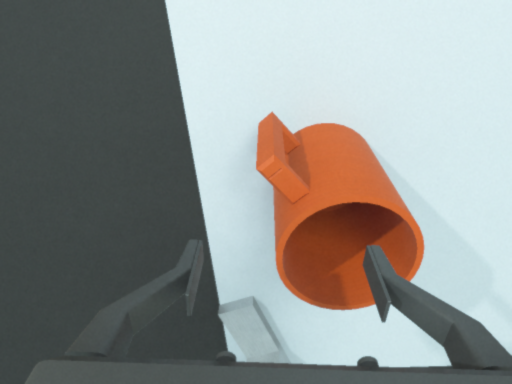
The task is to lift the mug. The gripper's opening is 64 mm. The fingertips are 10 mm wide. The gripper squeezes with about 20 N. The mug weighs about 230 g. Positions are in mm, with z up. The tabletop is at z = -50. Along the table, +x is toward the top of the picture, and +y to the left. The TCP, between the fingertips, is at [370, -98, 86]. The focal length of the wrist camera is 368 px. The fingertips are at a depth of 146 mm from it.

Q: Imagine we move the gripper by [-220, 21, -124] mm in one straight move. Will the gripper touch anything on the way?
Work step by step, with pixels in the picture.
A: Path of the gripper's tip: [283, 252] to [249, 346]
Height above the table: 136 mm to 12 mm
After 72 mm, a finger hits the mug at [323, 303].
Answer: Yes.

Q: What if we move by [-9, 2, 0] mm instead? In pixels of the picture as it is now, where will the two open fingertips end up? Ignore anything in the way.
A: [198, 266] and [355, 271]

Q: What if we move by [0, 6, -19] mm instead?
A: [194, 223] and [339, 227]
